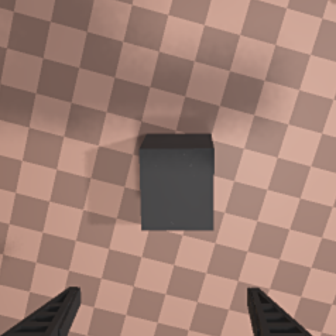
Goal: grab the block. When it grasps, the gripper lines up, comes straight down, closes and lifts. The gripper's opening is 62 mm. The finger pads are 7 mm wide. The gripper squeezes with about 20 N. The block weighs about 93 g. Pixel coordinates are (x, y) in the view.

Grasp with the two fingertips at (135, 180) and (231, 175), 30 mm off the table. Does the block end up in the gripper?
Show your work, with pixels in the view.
Way in: clear.
The fingers overlap it by 13 mm from their tips.
Width at the pads: 45 mm
Once gripped, the pads press on it head-on.
Weight: about 93 g
Center of mass: (178, 179), 4 mm horizontally from the middle of where it's gripped
The pads can hold that.
Answer: Yes.
